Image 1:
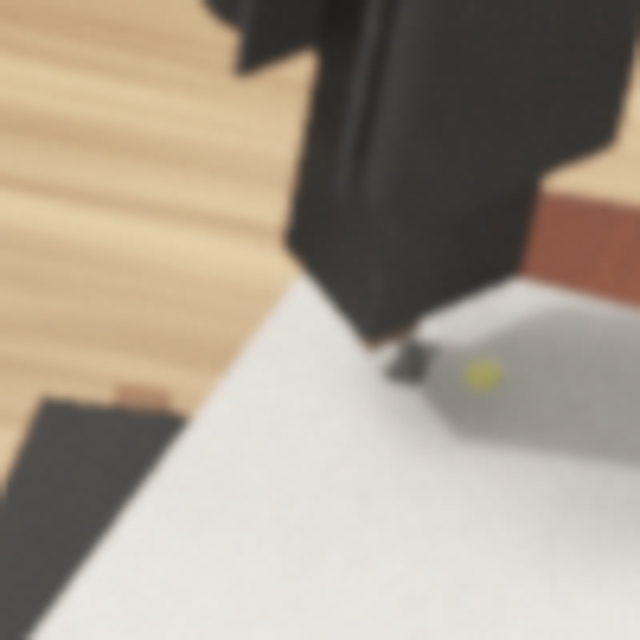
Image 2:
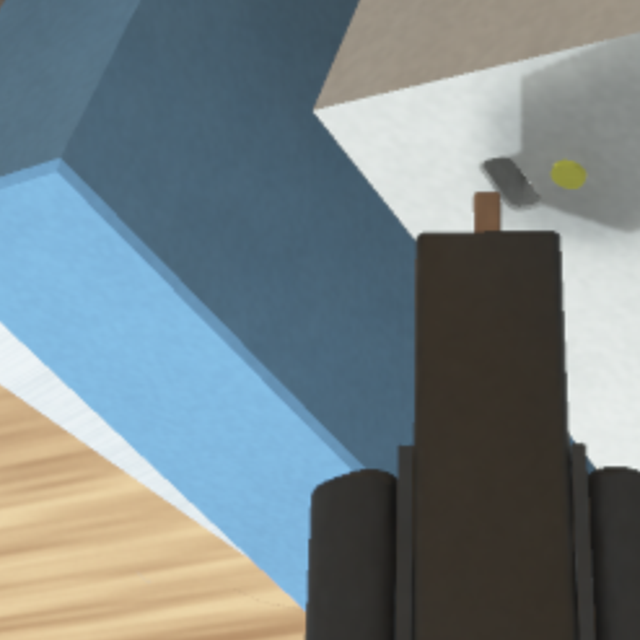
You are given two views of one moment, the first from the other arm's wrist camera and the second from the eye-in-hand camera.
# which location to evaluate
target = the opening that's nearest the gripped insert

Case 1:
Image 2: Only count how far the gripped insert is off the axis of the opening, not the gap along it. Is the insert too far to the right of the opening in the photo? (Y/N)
N
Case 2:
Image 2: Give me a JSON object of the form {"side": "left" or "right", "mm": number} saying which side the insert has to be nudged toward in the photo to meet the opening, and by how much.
{"side": "right", "mm": 1}
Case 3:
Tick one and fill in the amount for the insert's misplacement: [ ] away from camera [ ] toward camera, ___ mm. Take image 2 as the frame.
Away from camera, 1 mm
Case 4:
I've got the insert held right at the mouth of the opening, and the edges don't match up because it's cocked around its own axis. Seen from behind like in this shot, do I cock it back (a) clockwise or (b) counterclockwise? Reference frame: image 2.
b
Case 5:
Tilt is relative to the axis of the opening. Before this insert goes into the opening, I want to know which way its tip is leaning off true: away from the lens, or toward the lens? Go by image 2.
Away from the lens
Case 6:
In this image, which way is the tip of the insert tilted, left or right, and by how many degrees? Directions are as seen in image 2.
Left, 15 degrees
